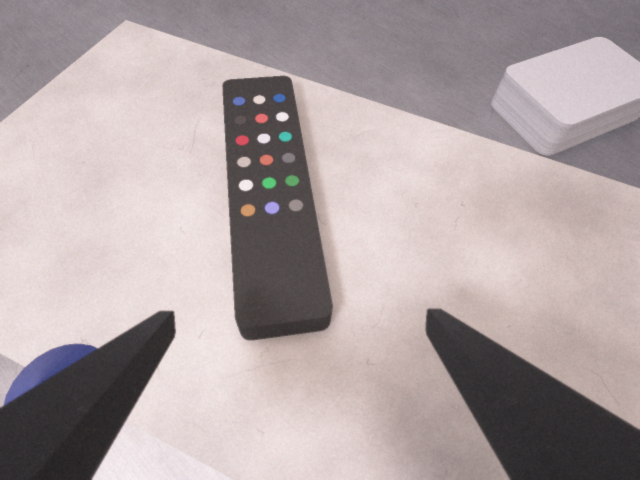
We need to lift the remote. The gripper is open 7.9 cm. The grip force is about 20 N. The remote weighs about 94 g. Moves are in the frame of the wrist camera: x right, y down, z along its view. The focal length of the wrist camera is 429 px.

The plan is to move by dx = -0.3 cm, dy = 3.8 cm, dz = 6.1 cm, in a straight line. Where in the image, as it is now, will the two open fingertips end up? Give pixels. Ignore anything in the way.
(215, 379) and (387, 376)

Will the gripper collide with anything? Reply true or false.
true

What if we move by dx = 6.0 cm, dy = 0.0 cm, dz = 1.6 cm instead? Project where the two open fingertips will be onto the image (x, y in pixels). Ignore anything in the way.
(363, 313) and (583, 311)

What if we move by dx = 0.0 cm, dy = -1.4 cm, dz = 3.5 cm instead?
(205, 268) and (404, 267)
